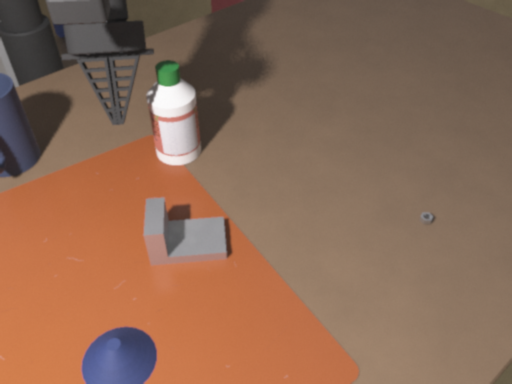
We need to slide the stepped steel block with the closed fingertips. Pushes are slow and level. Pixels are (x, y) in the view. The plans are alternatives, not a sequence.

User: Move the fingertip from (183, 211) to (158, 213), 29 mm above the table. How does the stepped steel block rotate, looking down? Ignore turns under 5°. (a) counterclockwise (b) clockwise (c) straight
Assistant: a

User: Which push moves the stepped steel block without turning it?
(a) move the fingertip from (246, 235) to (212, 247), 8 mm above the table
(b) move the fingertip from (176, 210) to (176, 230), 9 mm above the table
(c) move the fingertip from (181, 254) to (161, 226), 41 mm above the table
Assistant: (b)
